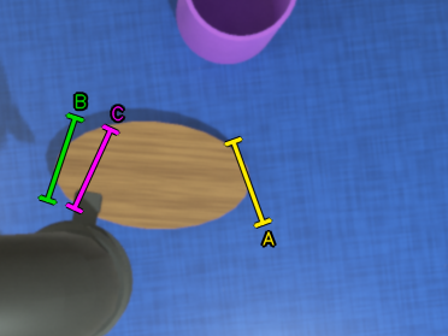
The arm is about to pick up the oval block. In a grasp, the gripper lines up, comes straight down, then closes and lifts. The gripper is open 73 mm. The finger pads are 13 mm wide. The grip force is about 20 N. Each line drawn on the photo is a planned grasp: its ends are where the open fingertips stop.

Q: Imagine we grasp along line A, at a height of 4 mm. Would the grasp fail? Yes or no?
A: Yes
